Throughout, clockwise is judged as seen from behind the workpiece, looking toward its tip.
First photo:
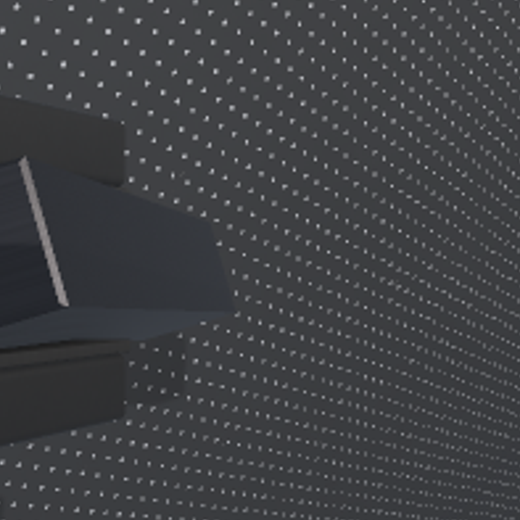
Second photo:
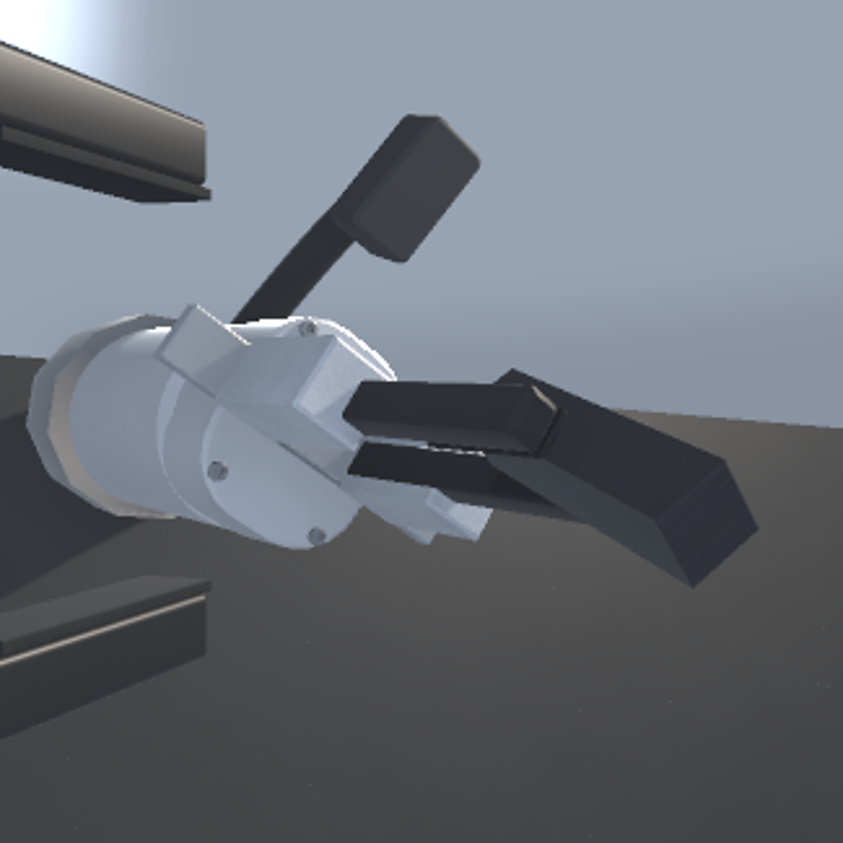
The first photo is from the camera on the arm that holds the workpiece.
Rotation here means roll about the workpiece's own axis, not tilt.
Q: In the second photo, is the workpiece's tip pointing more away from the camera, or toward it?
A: Toward
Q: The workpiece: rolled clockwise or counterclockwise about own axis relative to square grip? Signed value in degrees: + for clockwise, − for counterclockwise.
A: -17
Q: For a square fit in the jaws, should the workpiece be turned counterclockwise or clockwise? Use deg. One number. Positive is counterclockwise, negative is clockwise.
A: -17
